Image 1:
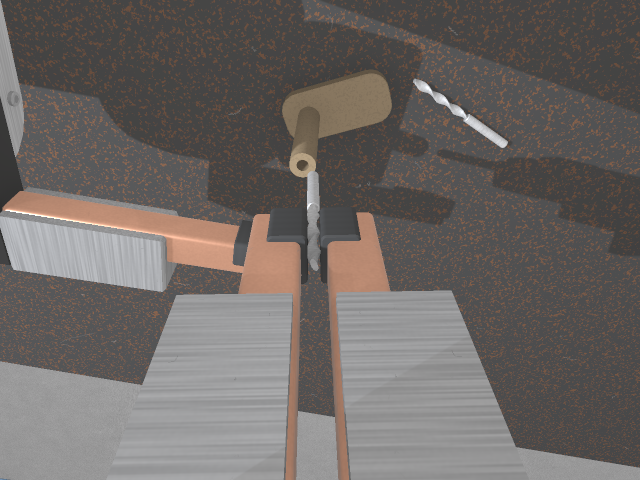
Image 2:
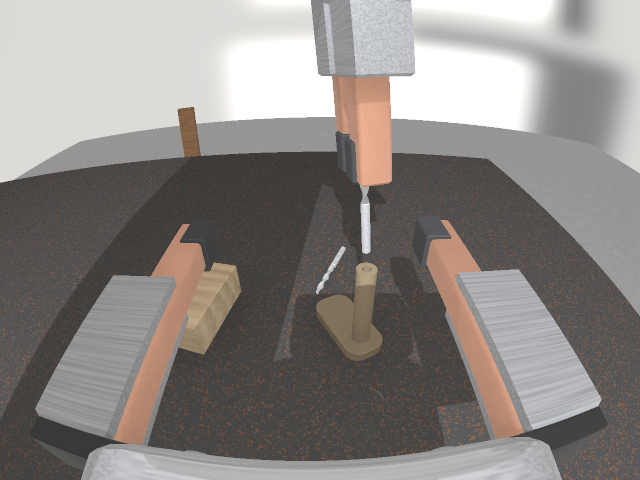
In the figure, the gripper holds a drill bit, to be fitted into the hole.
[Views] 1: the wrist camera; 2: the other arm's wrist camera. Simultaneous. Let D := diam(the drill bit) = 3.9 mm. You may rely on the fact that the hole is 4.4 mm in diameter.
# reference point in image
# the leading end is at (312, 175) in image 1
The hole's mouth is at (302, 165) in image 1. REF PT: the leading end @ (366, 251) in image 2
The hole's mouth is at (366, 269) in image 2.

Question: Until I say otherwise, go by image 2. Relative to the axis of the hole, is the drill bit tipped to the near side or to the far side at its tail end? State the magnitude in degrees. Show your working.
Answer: If it were straight, the drill bit would be seen about 56° from end-on
It's seen about 57° from end-on
Its tail end leans 57 - 56 = 1° to the far side, so its leading end points to the near side
Answer: far side, 1°
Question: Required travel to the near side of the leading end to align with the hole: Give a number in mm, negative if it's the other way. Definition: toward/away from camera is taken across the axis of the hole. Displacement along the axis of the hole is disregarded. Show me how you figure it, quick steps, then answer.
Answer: Image 2: leading end at (366, 251), hole at (366, 269)
Image 1: leading end at (312, 175), hole at (302, 165)
Let g be the gap along the axis, d the offset away from image 2's camera, and s the offset to the right in image 2
s ≈ -0.9 mm
In image 2 it looks 7.6 mm out along the axis: 0.8 g + 0.61 d = 7.6
In image 1 it looks 4.0 mm across the axis (right is positive): 0.98 d - 0.22 s = 4.0
Solving: g = 6.5 mm, d = 3.9 mm
Answer: 3.9
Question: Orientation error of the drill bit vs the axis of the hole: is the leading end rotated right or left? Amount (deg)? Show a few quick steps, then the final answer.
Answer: Leading end at (366, 251)
20 mm back along its center line: (365, 211)
If it were straight, that would be at (369, 211)
The difference has a component of 3.9 px left
At about 2.42 px/mm, that's 3.9 / 2.42 = 1.6 mm
Its tail end leans asin(1.6 / 20) = 5° that way, so its leading end points right
Answer: right, 5°
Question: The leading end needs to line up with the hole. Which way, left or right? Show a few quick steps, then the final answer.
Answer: Leading end at (366, 251), hole at (366, 269)
Gap along the axis ≈ 6.5 mm
Pushed straight in, it lands at (365, 263)
Its miss has a component of 1.9 px left
Scale that way ≈ 2.22 px/mm
Offset = 1.9 / 2.22 = 0.9 mm
Answer: right
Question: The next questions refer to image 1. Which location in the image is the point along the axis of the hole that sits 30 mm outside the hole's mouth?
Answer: (296, 210)
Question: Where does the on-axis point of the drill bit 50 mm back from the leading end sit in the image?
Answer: (314, 257)
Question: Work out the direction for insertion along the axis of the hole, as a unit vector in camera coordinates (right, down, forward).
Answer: [0.03, -0.59, 0.80]
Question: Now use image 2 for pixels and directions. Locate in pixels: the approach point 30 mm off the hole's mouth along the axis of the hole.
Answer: (371, 208)
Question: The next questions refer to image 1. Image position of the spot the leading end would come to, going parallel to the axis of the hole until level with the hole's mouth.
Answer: (313, 167)
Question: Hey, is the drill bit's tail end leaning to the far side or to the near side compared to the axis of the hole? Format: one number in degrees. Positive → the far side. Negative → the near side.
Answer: -4
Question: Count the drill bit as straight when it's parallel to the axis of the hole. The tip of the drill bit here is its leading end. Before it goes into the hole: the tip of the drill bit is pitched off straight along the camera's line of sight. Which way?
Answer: Away from the lens
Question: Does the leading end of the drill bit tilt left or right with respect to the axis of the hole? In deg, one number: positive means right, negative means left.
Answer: -2
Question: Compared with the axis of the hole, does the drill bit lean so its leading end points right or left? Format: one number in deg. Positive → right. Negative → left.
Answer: -2
